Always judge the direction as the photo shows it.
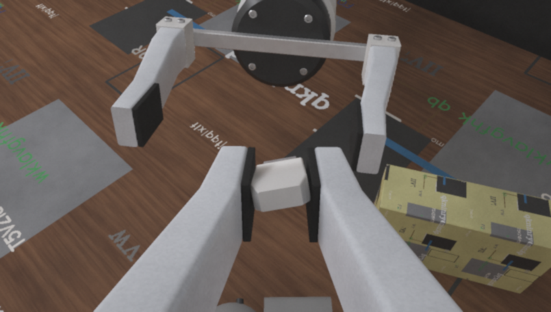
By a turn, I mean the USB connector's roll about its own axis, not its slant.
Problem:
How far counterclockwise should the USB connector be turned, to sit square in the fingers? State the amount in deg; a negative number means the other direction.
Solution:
-10.8
